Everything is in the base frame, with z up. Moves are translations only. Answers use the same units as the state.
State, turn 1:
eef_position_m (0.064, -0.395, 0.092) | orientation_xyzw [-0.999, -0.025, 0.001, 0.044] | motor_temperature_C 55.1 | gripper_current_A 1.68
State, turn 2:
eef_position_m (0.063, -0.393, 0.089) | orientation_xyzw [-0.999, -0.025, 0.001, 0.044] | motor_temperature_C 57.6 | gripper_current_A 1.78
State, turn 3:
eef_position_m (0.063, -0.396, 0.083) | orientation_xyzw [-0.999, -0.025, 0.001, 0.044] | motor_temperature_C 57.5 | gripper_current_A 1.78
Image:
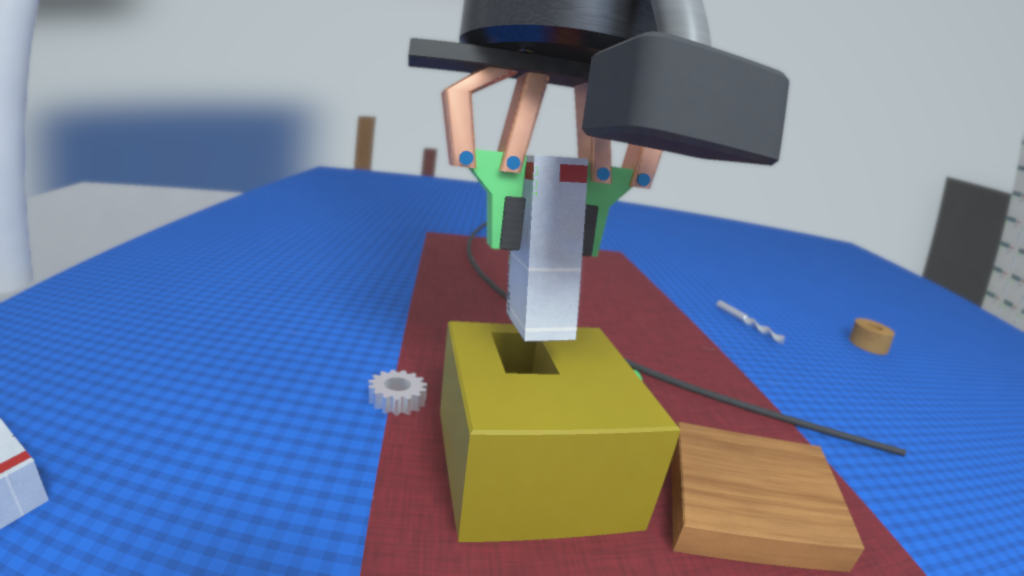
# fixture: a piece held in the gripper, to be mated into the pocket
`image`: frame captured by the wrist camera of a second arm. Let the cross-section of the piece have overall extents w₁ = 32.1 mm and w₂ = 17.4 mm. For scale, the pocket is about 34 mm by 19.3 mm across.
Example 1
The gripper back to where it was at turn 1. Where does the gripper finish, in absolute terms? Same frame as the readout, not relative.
(0.064, -0.395, 0.092)
